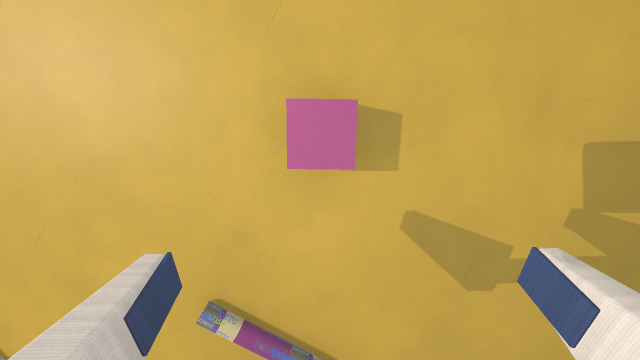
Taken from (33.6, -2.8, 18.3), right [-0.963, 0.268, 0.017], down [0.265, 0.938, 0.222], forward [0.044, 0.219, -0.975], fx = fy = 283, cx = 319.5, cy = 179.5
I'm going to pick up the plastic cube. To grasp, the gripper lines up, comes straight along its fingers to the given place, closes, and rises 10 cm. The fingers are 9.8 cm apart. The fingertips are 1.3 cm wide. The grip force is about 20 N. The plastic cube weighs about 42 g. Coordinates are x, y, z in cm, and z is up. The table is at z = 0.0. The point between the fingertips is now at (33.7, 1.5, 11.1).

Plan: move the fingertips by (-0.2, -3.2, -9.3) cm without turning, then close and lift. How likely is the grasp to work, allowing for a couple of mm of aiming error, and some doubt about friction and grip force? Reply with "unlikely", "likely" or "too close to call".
likely
